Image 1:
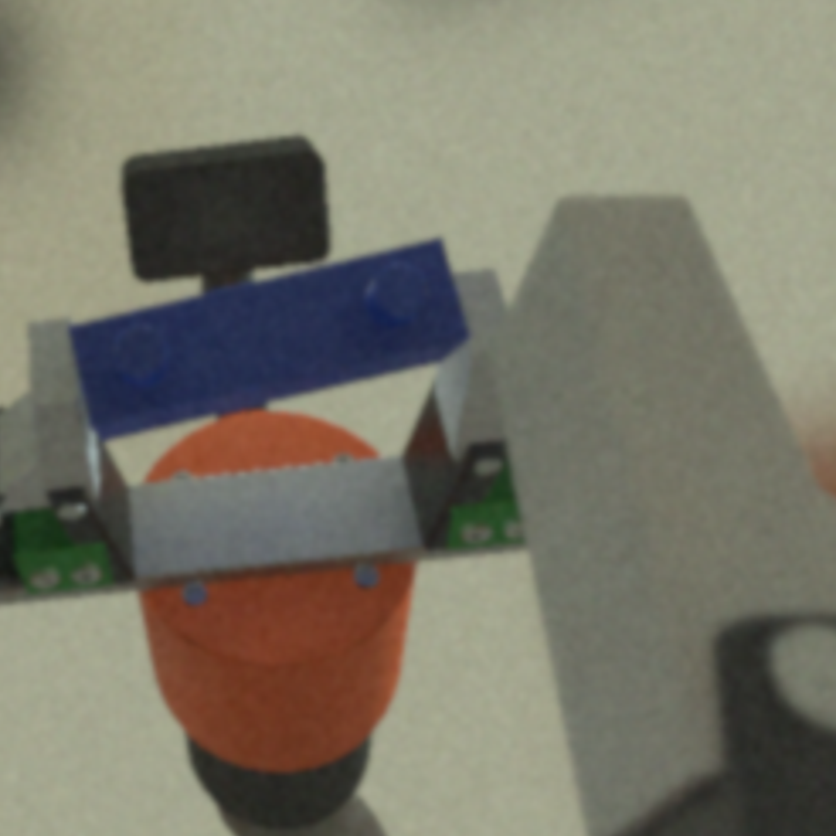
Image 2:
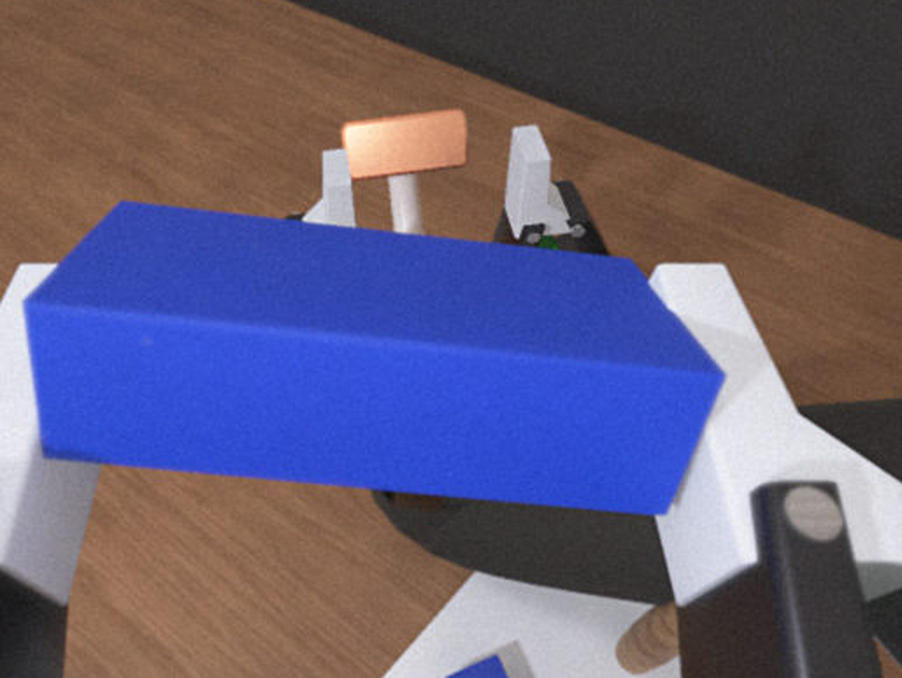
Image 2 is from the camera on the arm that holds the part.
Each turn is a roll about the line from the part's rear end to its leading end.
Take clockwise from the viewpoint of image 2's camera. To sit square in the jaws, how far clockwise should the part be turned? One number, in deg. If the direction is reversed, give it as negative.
-6.9
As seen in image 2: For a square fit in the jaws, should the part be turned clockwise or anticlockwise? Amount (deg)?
6.9 degrees anticlockwise
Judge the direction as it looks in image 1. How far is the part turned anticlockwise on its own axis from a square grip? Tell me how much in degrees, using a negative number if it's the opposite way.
6.9
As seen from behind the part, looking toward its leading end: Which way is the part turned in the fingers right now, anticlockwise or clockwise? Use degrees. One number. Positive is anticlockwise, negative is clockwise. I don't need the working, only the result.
-6.9
